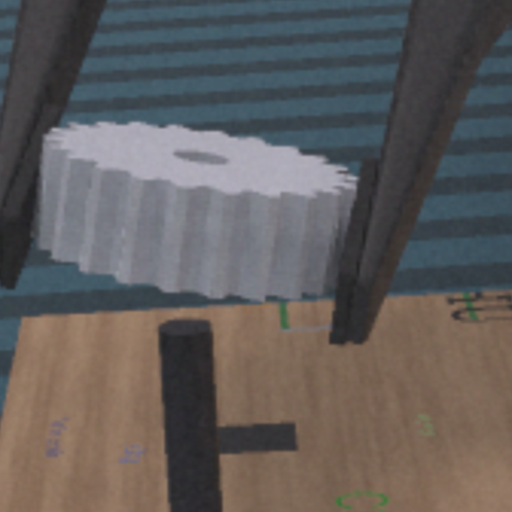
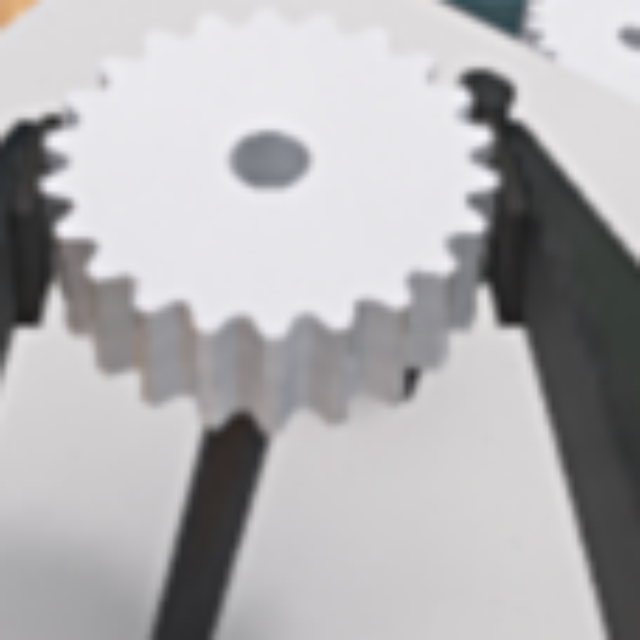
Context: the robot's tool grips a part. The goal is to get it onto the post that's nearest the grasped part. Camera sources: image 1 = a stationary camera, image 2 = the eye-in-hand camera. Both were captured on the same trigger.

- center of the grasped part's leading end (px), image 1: (187, 256)
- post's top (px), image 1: (184, 326)
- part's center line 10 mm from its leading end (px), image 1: (199, 170)
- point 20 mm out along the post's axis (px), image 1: (174, 157)
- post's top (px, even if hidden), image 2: (260, 345)
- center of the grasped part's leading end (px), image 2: (269, 258)
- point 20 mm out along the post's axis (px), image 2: (308, 168)
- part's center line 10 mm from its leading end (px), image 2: (269, 173)
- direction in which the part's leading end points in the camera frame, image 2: [0.00, 0.72, 0.70]
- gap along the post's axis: 8.7 mm
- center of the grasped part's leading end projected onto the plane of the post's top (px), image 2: (250, 332)
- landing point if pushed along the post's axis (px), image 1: (191, 330)

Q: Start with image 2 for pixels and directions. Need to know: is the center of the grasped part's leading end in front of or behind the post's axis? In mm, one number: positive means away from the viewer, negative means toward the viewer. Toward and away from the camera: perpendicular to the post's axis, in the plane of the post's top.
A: 1.1

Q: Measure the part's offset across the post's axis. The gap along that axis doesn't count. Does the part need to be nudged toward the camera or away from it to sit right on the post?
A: Toward it

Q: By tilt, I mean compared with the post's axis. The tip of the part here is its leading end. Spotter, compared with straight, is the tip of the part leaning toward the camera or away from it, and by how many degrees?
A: Away from the camera, 7°

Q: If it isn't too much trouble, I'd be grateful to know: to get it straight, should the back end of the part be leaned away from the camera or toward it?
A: Away

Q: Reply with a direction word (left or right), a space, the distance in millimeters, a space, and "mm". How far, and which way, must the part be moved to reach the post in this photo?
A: right 1.1 mm

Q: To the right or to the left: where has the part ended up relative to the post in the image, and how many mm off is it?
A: To the left, 1.1 mm

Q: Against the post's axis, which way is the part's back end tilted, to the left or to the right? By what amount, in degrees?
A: left, 10°

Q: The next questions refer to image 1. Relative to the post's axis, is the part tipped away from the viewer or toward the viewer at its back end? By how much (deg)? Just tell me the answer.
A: away, 3°

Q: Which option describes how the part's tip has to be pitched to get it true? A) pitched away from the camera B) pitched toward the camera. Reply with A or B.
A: A
